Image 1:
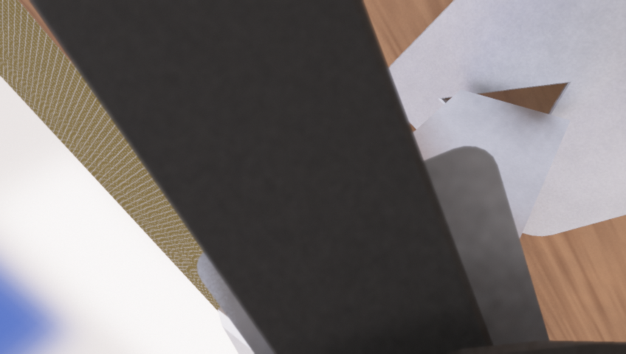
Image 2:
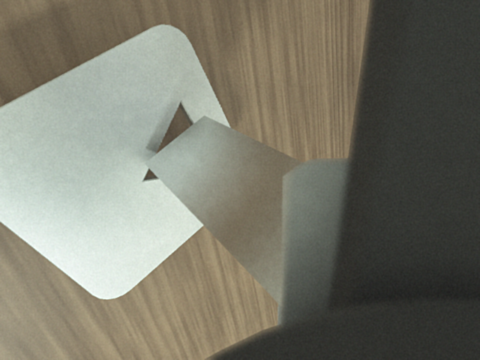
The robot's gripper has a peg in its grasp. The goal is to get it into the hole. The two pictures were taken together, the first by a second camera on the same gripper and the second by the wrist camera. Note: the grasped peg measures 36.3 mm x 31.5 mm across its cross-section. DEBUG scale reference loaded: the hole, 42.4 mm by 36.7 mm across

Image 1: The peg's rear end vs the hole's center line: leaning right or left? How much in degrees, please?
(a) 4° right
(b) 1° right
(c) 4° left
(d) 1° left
c

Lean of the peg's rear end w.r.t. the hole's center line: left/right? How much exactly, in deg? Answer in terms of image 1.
4° left

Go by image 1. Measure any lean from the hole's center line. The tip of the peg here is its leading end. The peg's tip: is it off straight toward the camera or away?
Away, by 7°.

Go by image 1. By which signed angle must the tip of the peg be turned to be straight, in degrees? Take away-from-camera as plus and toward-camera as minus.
-7°

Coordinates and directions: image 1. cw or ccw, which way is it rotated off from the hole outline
cw

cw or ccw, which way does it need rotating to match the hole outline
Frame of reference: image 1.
ccw

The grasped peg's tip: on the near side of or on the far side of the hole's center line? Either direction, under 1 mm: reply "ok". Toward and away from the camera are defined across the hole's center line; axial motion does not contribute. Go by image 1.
ok

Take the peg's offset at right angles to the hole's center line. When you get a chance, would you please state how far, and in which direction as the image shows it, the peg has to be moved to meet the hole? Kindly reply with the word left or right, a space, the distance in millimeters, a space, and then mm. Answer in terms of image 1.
left 1.1 mm

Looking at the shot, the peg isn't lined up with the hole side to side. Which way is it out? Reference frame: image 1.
Right
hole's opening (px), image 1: (502, 122)
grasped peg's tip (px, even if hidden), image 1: (502, 129)
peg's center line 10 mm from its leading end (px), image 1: (494, 140)
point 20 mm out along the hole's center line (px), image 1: (488, 151)
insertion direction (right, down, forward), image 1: [0.54, -0.60, 0.58]
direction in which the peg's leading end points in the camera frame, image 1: [0.60, -0.48, 0.65]
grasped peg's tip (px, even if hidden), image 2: (185, 153)
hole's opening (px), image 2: (183, 151)
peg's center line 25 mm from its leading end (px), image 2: (210, 172)
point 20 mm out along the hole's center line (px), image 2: (201, 159)
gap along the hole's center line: 5.4 mm
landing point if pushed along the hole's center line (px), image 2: (180, 151)
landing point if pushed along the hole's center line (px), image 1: (506, 121)

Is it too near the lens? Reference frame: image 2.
Yes

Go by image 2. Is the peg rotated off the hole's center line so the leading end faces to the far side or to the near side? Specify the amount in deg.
4° to the near side

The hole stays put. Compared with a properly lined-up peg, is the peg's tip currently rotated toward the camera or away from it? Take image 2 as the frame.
The tip is rotated 4° toward the camera.
